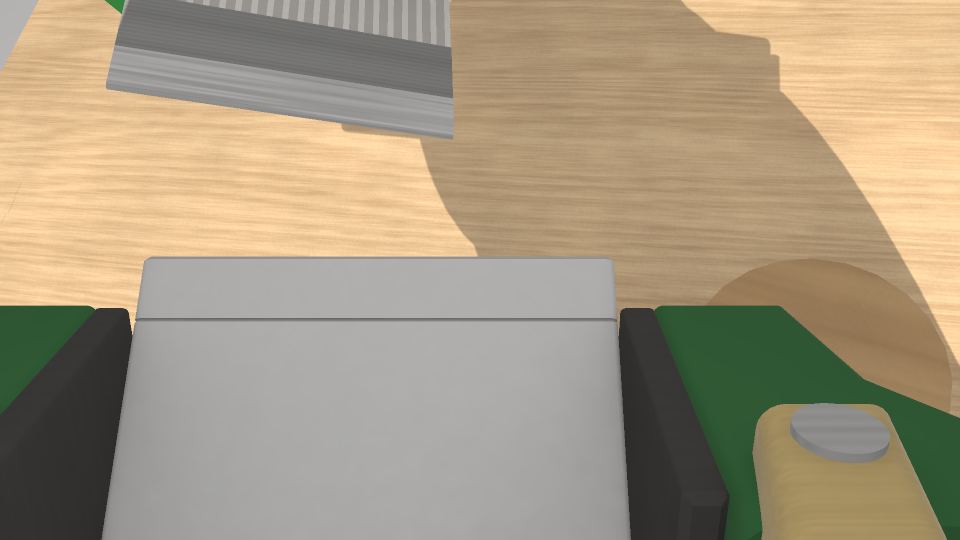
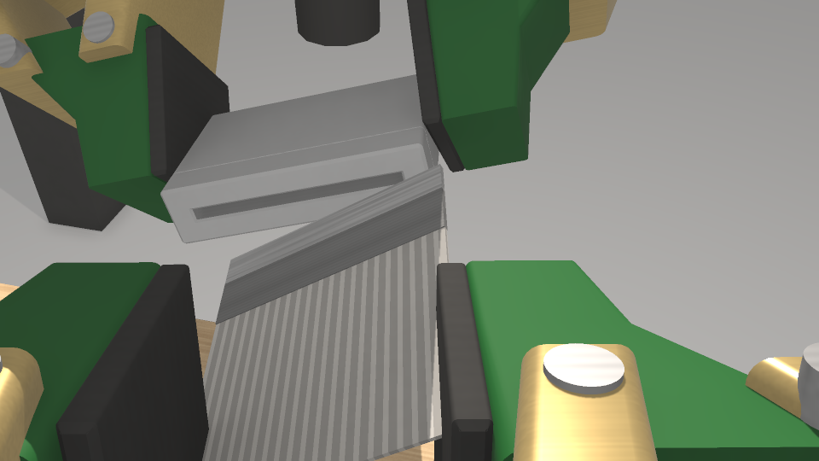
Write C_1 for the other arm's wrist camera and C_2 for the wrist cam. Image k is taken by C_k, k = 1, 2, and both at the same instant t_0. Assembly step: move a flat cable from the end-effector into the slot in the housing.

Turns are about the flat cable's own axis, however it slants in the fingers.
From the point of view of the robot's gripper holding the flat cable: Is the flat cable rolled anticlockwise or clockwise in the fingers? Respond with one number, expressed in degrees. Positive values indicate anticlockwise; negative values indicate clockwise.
29
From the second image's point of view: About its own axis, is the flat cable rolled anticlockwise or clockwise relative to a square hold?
anticlockwise
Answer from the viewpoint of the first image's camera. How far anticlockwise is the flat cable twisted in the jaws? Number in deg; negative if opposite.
-29
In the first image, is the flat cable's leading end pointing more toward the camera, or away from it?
toward
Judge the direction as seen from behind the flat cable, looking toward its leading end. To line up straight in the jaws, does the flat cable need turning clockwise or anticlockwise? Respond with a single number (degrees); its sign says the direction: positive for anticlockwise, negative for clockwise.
-29
